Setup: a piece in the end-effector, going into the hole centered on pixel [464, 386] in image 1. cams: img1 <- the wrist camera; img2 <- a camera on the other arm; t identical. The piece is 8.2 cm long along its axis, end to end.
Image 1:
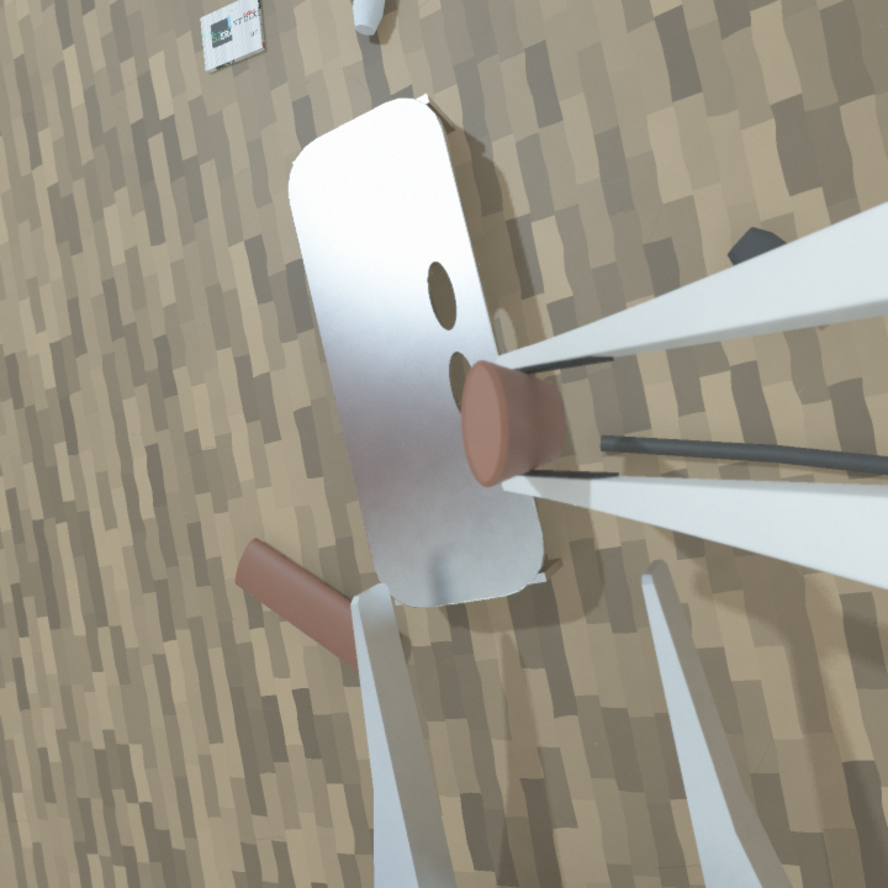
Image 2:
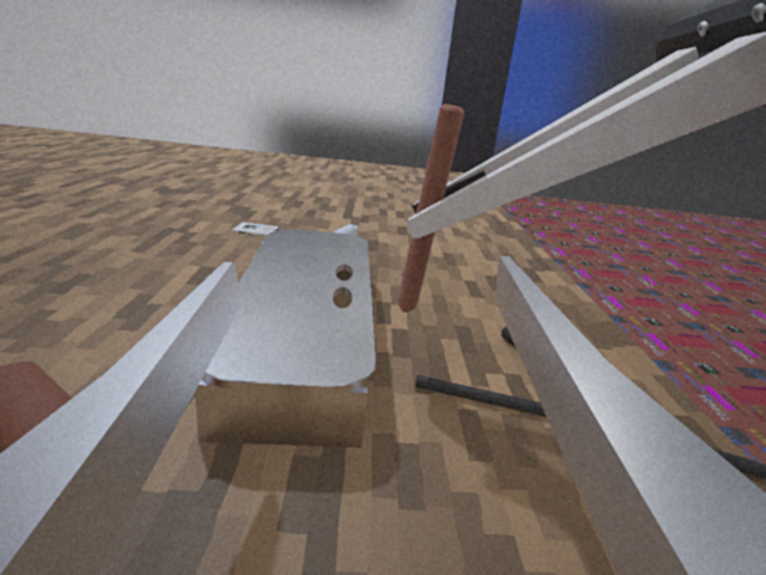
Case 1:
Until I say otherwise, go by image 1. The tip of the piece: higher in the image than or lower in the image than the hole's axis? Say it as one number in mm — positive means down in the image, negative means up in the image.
10

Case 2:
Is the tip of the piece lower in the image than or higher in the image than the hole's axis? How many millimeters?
Lower, 10 mm

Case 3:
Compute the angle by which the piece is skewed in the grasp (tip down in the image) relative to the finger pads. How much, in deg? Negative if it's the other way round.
-0.4

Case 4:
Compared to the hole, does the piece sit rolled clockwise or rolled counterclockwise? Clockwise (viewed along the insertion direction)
Clockwise

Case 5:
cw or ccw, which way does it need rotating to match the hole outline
ccw

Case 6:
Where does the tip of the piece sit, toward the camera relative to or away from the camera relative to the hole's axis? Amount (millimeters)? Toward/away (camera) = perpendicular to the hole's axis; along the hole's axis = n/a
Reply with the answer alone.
Toward, 33 mm

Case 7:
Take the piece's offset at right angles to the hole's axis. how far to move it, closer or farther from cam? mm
farther, 33 mm

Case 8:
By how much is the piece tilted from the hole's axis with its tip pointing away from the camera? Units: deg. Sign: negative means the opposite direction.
5.0

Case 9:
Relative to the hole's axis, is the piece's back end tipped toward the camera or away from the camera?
Toward

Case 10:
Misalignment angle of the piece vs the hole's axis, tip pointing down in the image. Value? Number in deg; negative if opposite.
0.4

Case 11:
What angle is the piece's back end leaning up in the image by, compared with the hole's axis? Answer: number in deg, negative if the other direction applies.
0.4
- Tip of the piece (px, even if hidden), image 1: (551, 420)
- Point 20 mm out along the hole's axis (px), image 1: (440, 384)
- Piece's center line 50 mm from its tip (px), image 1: (517, 422)
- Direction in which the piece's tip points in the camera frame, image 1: [0.31, -0.04, 0.95]
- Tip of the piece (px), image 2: (407, 301)
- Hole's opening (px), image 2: (342, 297)
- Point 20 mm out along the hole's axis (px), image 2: (345, 258)
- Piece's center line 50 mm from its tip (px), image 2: (433, 191)
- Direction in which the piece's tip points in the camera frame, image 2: [-0.19, 0.90, 0.40]
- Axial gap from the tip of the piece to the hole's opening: 9 mm
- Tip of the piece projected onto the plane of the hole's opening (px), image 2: (405, 319)
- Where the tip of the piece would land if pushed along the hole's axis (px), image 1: (557, 420)

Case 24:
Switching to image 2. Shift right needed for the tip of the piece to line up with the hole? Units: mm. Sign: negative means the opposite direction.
-30

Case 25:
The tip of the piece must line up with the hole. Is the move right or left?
Left
